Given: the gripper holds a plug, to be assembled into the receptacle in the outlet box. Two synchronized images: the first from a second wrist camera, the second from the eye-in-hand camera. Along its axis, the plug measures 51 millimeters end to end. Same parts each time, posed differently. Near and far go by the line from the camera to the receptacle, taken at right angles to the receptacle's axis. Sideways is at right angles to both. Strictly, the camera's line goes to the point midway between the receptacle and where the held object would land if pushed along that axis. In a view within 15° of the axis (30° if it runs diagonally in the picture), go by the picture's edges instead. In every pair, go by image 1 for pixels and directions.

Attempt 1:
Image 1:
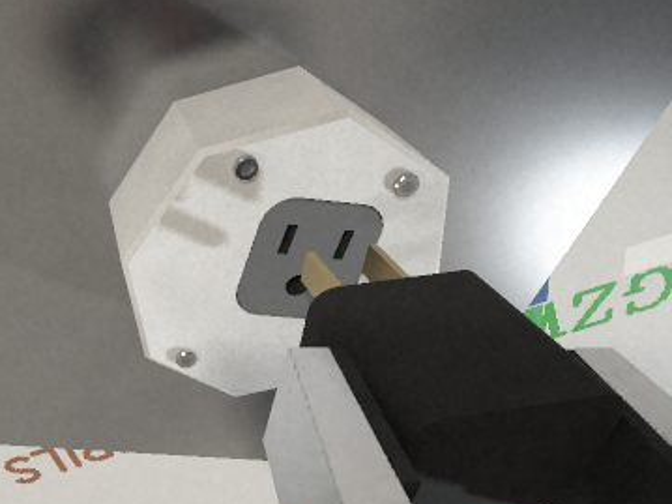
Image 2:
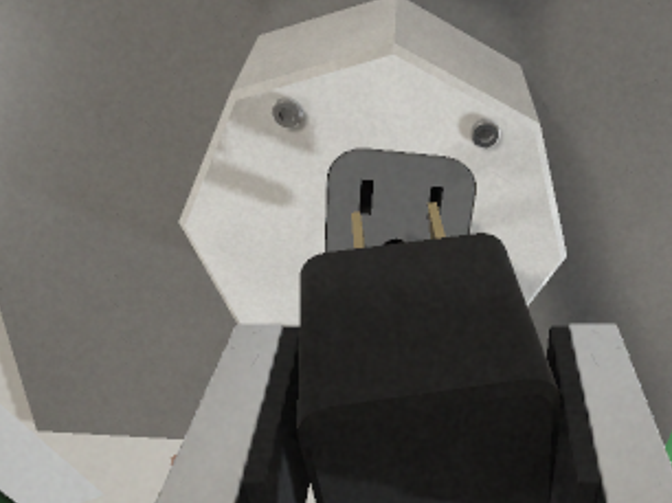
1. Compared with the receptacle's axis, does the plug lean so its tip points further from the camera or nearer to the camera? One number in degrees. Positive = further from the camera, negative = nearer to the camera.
-4
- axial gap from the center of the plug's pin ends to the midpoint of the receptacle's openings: 12.2 mm

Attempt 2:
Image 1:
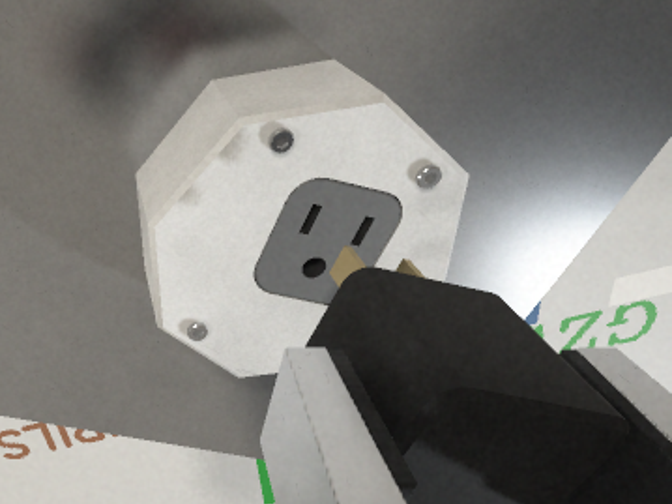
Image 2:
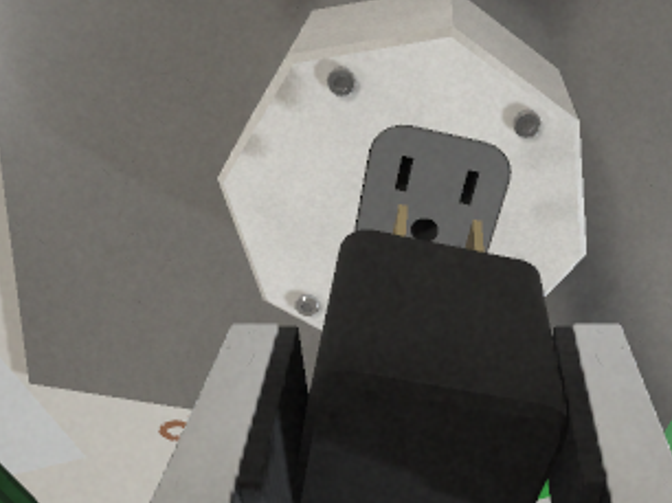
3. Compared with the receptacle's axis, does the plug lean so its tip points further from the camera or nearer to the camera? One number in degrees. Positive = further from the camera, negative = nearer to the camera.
0
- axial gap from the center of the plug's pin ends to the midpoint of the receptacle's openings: 18.3 mm

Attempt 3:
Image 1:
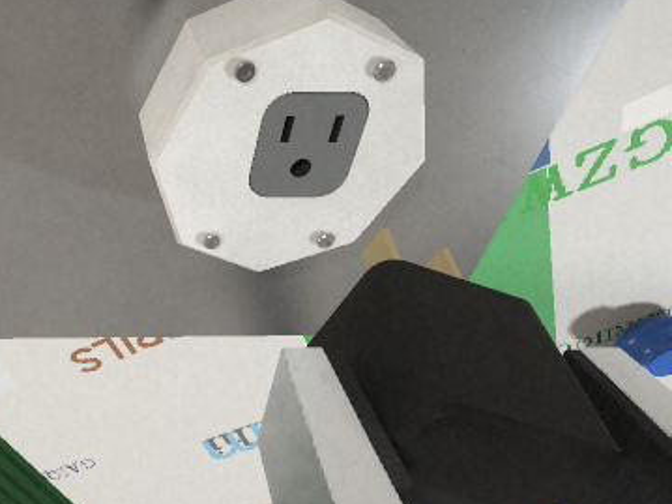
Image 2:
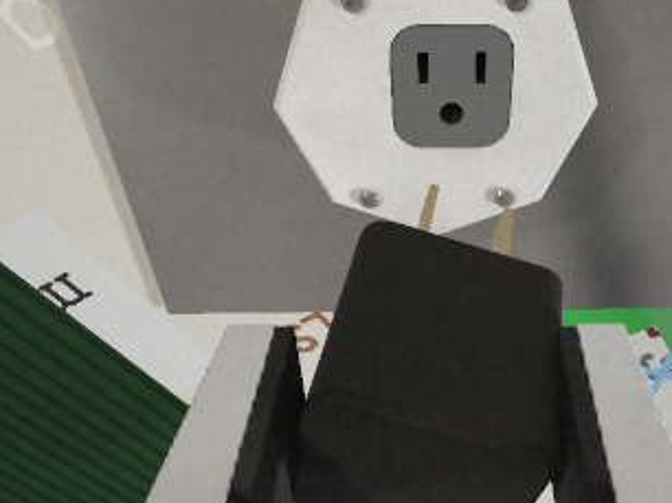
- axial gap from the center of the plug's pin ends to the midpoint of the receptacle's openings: 55.1 mm

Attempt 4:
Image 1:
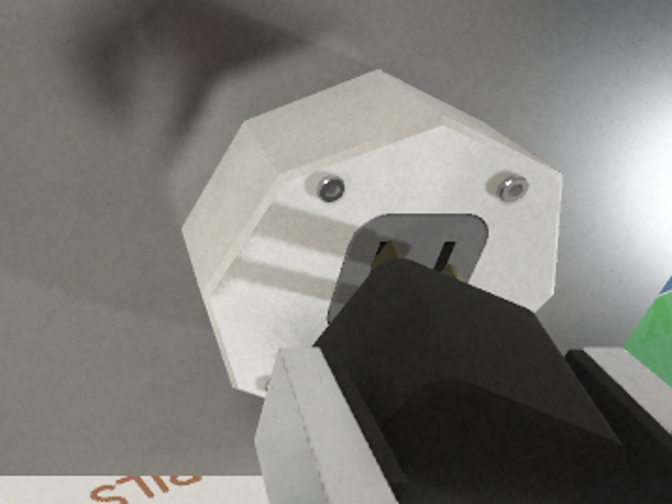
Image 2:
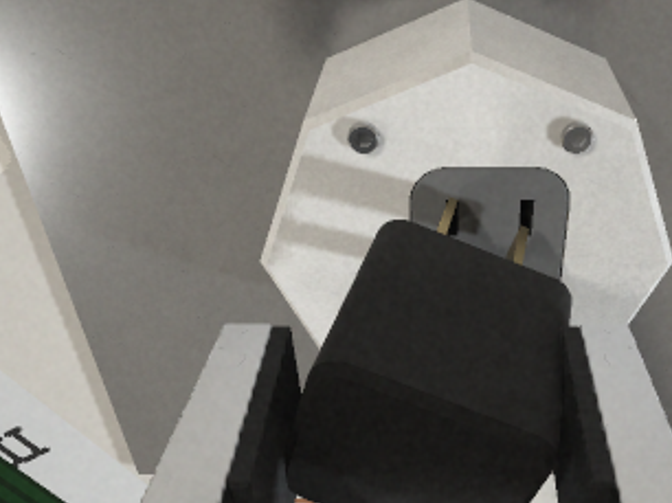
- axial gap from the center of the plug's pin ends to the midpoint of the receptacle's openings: 2.1 mm

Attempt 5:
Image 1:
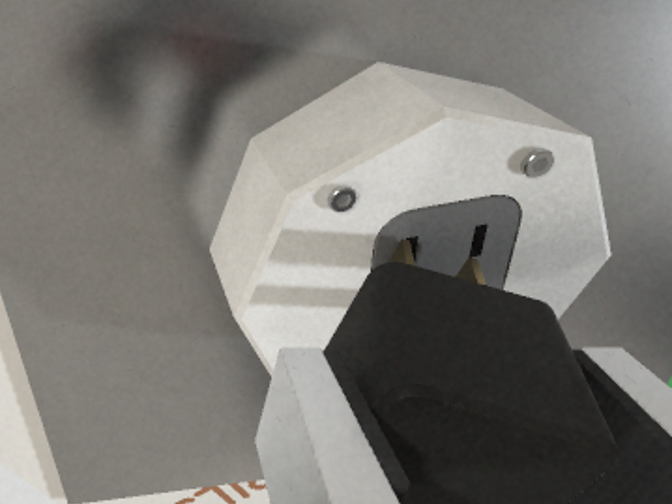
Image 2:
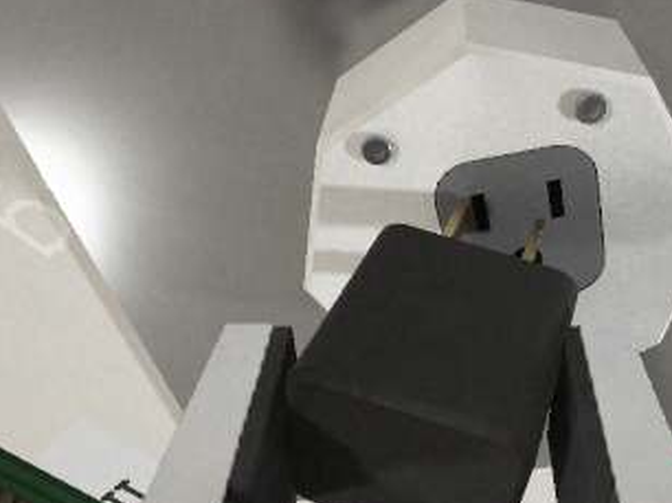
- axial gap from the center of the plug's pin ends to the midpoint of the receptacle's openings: 1.8 mm
